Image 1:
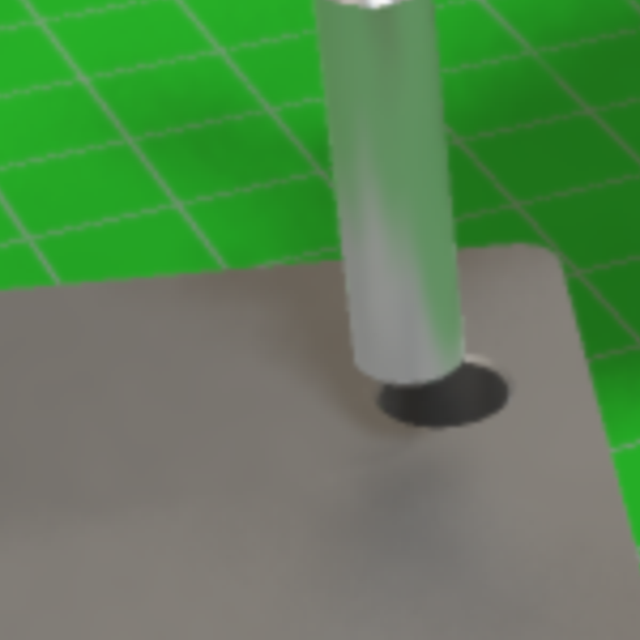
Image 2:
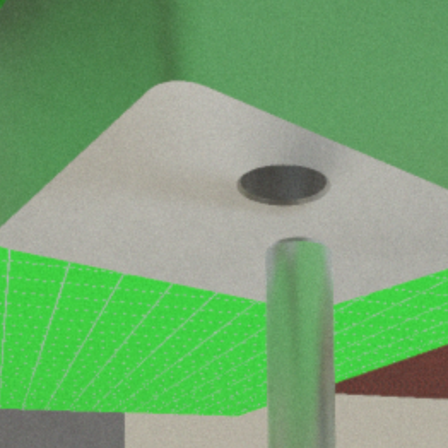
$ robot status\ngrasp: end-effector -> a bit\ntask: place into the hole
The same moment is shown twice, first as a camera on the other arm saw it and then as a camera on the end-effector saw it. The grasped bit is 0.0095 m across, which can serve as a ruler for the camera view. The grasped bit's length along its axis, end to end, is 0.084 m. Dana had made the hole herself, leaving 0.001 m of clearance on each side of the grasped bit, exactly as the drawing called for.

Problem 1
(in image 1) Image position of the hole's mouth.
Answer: (444, 389)
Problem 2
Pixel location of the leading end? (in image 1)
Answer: (410, 362)
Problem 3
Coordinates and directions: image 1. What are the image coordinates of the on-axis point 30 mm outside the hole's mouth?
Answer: (415, 91)
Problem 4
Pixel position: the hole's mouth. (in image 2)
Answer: (283, 186)
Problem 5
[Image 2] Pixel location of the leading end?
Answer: (298, 246)
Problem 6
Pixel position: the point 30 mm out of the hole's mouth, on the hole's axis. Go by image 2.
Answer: (287, 410)
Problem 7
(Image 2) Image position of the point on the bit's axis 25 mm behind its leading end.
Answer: (301, 423)
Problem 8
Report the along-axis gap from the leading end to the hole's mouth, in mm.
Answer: 6.2 mm
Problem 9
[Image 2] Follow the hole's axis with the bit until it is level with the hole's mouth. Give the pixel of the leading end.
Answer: (298, 203)
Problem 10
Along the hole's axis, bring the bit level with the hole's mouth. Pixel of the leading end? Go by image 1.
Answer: (416, 422)
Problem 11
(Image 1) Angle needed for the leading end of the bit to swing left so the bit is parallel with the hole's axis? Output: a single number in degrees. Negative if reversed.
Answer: 0
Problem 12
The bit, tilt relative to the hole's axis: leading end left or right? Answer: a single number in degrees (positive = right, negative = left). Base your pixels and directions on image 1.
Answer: 0
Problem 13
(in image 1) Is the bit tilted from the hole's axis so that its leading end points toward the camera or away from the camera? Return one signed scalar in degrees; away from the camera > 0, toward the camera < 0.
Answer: 0
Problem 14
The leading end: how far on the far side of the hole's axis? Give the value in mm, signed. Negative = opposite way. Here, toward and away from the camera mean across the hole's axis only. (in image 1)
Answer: -5.0
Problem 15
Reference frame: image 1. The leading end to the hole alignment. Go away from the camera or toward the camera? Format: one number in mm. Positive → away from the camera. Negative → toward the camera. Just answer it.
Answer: +5.0
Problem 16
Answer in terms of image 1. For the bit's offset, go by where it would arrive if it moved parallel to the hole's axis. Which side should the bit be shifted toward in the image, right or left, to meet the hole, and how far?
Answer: Right, 2.7 mm
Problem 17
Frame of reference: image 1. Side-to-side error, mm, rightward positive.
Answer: -2.7 mm
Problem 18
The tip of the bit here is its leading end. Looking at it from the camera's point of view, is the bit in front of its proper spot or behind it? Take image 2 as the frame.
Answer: behind
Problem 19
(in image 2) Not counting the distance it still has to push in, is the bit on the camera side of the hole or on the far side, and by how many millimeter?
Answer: On the far side, 5.4 mm.
